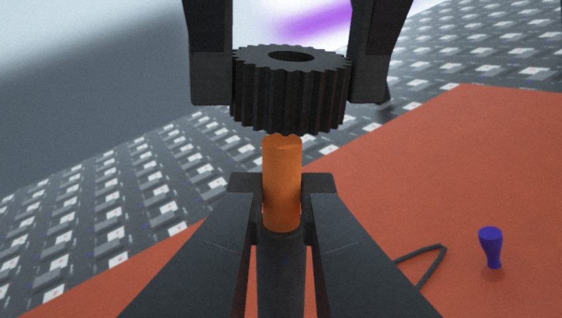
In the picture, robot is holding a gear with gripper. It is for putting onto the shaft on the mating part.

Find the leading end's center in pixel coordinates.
(286, 113)

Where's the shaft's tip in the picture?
(282, 140)

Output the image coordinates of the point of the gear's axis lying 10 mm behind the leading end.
(289, 75)

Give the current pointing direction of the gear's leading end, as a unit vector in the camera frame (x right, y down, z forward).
[-0.07, 0.89, 0.45]

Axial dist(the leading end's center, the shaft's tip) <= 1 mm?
No

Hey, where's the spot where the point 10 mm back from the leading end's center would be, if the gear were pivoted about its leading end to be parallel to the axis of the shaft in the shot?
(287, 75)

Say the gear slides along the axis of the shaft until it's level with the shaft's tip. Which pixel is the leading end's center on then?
(286, 137)

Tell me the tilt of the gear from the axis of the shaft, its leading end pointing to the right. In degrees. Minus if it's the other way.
-3.6

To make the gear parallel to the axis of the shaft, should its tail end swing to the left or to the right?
Left

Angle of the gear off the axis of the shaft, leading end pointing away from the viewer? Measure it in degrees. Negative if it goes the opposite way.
+1.1

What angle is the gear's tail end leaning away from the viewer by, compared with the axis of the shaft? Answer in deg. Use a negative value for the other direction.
-1.1
